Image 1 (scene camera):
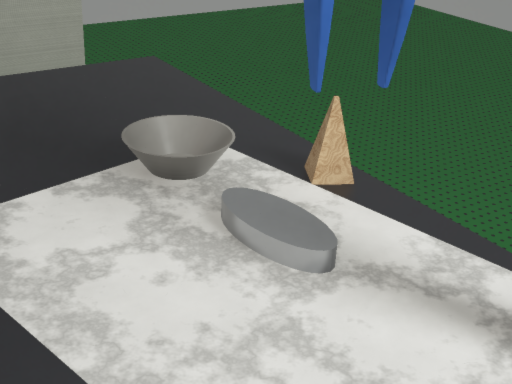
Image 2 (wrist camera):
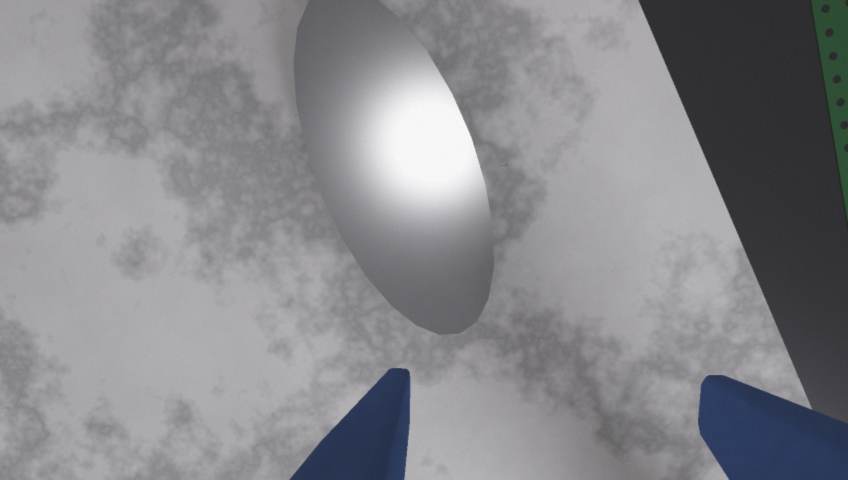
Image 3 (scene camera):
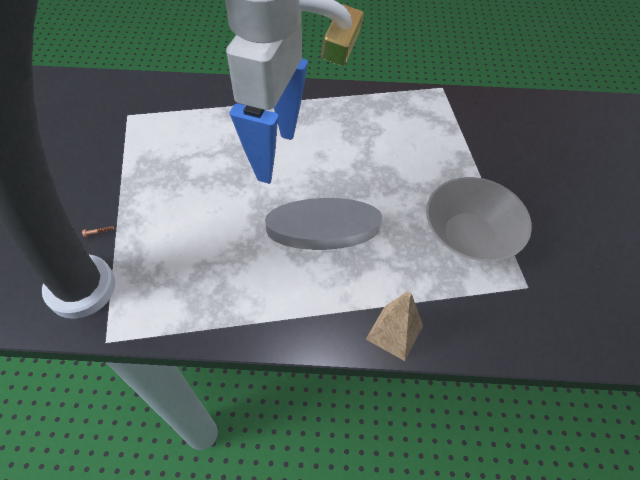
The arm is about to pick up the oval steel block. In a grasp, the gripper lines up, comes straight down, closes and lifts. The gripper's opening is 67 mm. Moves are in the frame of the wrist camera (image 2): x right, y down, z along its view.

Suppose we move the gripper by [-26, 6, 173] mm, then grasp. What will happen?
It slips out of the fingers as they lift.

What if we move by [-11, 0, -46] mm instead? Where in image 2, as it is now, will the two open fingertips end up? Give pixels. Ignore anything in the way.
[337, 465] and [754, 476]

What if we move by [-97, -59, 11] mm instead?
[23, 150] and [288, 153]

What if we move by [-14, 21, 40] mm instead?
[366, 433] and [593, 439]
